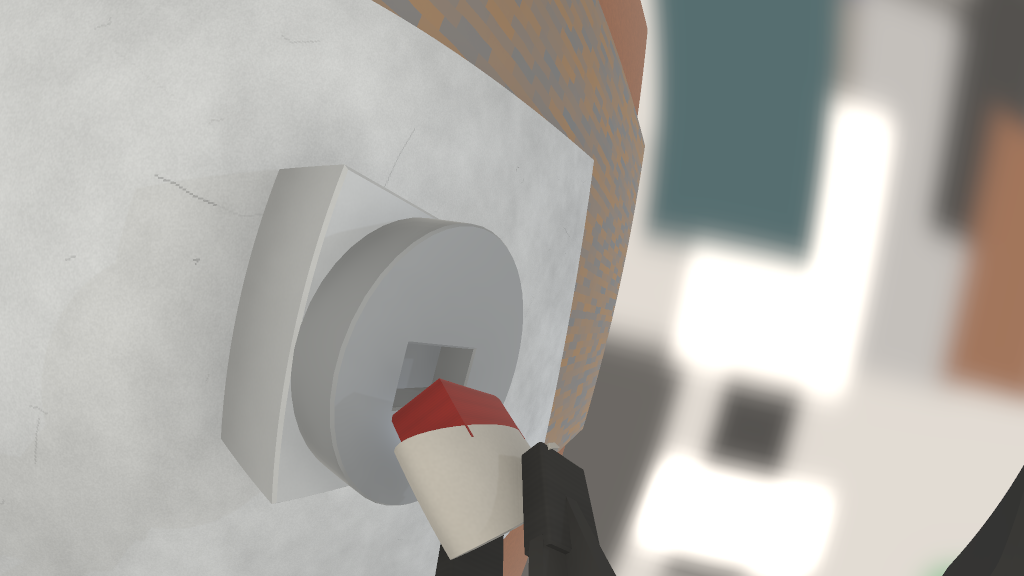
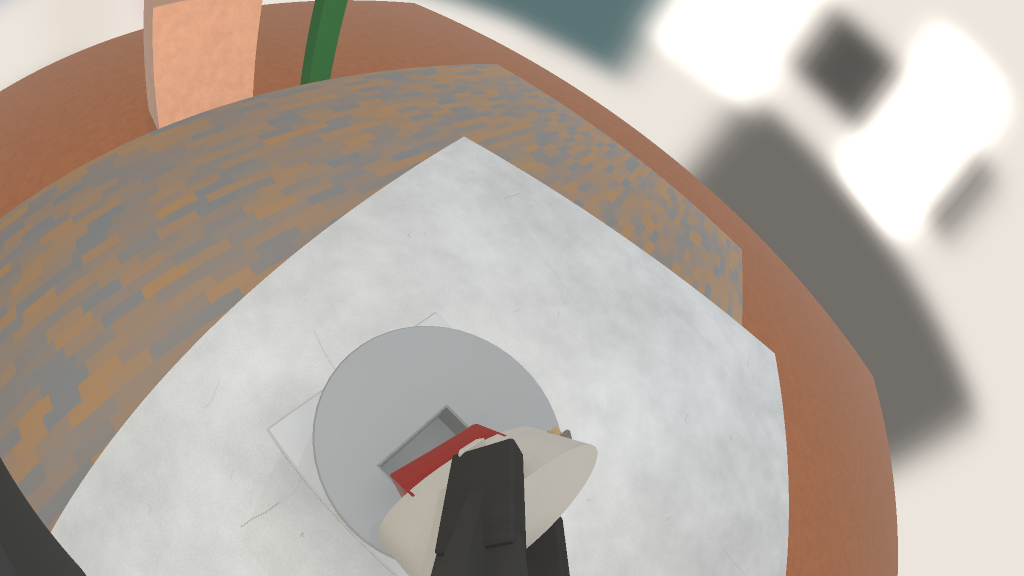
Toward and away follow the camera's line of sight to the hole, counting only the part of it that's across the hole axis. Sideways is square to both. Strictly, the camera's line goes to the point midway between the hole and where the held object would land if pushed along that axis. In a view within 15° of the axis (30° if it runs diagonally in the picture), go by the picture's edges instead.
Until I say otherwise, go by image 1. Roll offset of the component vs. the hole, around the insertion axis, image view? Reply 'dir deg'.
cw 11
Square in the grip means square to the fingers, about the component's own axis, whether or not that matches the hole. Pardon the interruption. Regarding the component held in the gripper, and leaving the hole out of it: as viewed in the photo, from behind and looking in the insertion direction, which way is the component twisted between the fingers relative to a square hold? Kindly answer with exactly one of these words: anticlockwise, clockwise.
clockwise
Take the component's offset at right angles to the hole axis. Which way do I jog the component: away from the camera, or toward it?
away
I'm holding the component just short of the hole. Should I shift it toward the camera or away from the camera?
I should shift it away from the camera.
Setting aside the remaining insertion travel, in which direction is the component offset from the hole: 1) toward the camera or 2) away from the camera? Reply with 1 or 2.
1
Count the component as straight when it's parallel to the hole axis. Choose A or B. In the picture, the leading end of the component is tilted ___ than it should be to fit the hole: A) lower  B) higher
B
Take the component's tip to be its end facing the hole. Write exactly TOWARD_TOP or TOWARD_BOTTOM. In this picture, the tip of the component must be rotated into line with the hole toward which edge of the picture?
TOWARD_BOTTOM
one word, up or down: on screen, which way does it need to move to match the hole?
up
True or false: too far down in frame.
True
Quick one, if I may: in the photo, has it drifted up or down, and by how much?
Down, 6.3 mm
